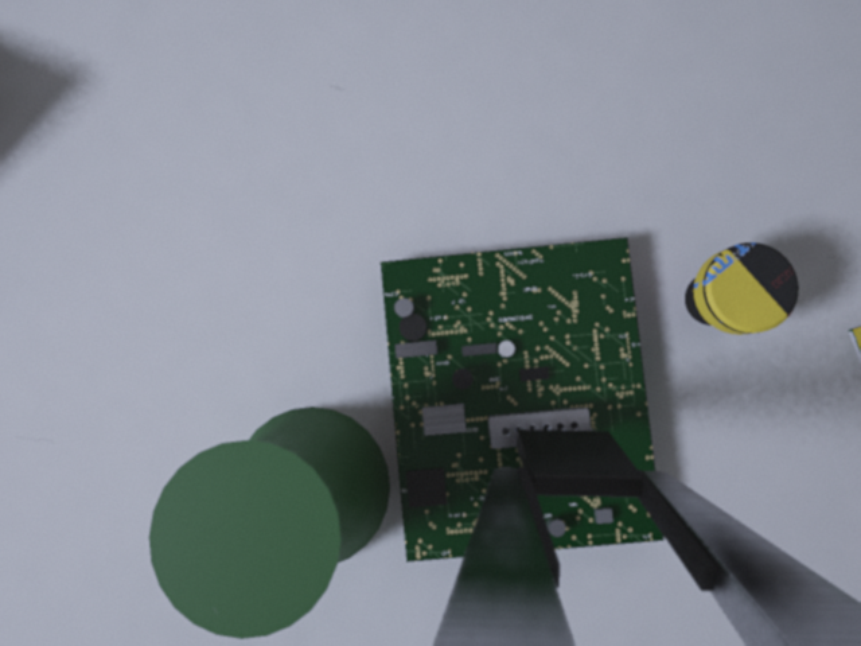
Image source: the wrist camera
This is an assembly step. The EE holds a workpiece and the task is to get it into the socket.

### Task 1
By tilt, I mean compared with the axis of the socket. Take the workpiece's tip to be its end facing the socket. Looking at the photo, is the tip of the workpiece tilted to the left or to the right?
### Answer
To the left.

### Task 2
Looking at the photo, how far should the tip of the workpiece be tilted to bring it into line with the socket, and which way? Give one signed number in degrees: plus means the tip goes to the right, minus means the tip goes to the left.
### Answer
2°

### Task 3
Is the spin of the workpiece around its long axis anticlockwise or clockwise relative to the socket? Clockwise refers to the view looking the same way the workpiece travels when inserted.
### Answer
clockwise

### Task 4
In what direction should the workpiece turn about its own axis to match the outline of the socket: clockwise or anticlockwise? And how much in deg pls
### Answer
anticlockwise, 7°

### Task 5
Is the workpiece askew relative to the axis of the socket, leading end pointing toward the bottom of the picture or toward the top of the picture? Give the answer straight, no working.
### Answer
up

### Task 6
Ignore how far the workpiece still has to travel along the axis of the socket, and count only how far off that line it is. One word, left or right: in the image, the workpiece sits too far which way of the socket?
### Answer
right

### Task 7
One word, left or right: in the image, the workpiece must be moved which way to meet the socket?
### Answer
left
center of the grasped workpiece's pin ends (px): (557, 429)
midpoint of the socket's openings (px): (540, 428)
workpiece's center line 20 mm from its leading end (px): (573, 460)
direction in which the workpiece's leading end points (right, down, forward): [0.01, -0.18, 0.98]
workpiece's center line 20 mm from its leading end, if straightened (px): (571, 437)
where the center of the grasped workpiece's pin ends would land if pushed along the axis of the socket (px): (556, 428)
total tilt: 15°
